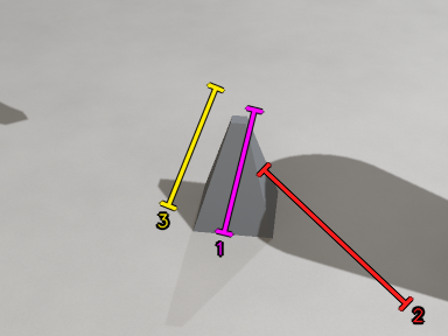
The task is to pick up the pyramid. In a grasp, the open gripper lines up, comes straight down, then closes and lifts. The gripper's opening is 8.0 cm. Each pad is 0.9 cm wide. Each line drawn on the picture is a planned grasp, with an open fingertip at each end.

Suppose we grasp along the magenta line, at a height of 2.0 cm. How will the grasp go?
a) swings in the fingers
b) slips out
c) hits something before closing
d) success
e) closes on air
d
